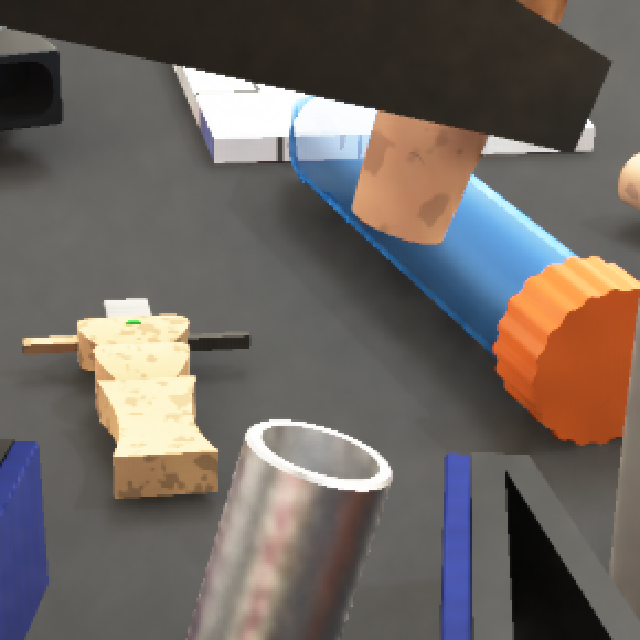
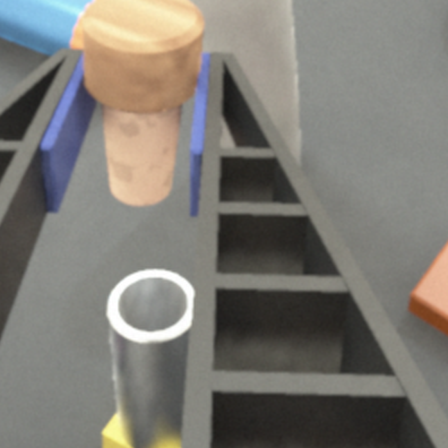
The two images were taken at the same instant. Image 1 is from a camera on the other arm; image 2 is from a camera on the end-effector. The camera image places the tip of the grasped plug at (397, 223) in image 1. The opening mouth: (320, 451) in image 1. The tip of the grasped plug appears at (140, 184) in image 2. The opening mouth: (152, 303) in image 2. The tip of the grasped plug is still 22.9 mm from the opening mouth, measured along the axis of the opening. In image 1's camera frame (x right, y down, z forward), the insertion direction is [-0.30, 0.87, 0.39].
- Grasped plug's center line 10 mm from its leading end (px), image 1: (432, 123)
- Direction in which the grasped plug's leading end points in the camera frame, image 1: [-0.33, 0.84, 0.43]
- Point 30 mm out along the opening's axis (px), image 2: (146, 163)
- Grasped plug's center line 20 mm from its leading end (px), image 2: (142, 76)
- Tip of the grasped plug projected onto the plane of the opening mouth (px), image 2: (146, 286)
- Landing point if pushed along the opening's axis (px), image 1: (330, 441)
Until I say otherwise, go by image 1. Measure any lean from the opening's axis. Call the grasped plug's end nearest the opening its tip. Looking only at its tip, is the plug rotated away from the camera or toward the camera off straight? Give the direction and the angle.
Away from the camera, 3°
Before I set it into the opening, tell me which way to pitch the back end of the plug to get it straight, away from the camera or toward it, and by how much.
Away from the camera by 3°
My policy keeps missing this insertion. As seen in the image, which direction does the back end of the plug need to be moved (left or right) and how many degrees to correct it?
Left, 2 degrees
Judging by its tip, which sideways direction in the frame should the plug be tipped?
Right
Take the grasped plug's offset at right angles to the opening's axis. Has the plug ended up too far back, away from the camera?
Yes
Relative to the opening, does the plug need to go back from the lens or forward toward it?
Forward toward the lens, 3.8 mm.
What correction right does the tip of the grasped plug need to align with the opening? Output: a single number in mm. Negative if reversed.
-0.6
